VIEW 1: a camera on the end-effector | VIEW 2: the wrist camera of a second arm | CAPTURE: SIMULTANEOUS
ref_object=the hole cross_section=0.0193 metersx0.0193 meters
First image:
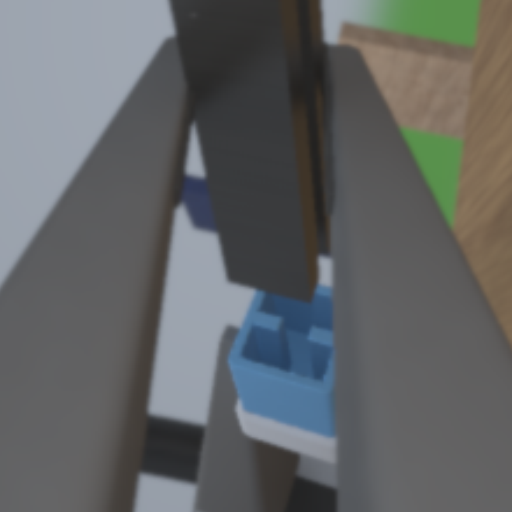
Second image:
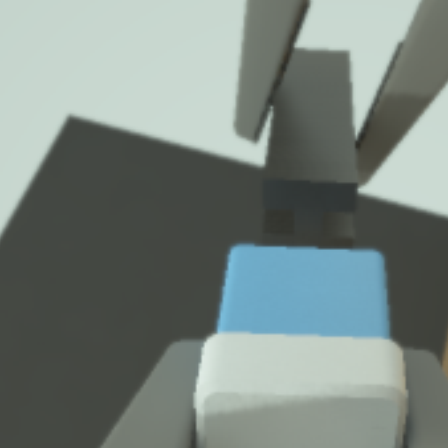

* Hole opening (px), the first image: [295, 327]
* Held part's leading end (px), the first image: [283, 256]
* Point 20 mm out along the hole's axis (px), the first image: [286, 279]
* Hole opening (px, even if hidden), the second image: [305, 309]
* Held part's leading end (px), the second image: [308, 223]
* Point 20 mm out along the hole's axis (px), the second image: [307, 243]
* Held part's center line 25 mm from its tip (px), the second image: [310, 167]
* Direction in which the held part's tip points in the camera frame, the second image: [0.01, 0.57, -0.82]
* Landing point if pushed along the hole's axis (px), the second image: [304, 311]
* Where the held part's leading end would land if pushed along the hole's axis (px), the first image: [295, 325]
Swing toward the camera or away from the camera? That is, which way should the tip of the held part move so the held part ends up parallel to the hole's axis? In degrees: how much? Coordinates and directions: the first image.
Away, 3.0°
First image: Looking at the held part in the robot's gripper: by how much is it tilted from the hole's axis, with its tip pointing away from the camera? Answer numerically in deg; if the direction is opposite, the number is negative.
-3.0
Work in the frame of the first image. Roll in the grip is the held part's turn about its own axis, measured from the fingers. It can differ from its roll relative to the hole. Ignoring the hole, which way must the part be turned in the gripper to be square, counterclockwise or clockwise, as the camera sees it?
It must be turned counterclockwise in the gripper.
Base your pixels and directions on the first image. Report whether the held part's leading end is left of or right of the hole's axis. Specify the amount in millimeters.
0 mm
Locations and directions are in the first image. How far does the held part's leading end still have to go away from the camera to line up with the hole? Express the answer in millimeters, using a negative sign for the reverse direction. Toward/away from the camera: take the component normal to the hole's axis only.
0
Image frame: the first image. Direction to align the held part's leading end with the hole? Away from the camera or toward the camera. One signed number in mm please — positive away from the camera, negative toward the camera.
0
